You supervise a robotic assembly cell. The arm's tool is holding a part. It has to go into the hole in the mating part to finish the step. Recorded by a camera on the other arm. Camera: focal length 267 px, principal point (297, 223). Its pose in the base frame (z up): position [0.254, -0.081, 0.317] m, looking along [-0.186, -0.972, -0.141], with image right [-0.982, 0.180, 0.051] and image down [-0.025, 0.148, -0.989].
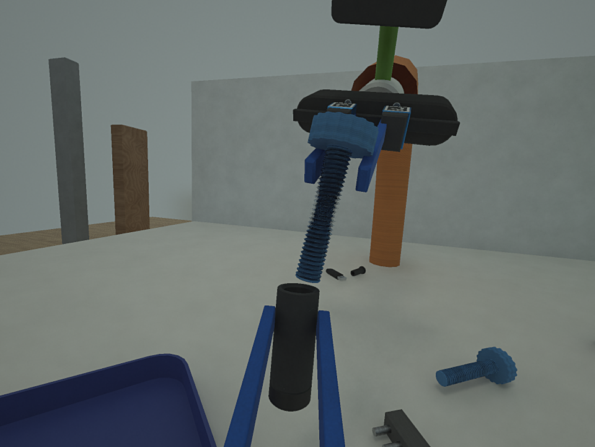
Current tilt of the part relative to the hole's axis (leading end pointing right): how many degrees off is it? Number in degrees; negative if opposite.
-8.9

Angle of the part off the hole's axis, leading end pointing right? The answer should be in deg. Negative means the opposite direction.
-8.9

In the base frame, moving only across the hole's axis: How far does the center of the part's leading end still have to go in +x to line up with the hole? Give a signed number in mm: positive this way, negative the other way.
3

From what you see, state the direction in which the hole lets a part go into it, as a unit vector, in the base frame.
[0.05, 0.12, -0.99]

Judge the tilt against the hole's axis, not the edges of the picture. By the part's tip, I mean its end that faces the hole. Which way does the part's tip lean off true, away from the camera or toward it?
Away

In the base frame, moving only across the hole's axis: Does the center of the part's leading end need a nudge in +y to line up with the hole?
No

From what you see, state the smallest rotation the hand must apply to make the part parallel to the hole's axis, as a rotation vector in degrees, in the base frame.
[5, 8, 1]
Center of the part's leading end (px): (307, 278)
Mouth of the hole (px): (298, 288)
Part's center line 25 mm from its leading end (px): (320, 225)
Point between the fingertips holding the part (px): (335, 176)
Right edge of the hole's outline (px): (313, 289)
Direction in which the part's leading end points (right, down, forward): [-0.23, 0.97, 0.07]
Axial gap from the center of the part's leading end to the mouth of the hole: 5 mm
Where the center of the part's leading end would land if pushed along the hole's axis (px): (306, 289)
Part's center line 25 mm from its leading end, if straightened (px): (312, 223)
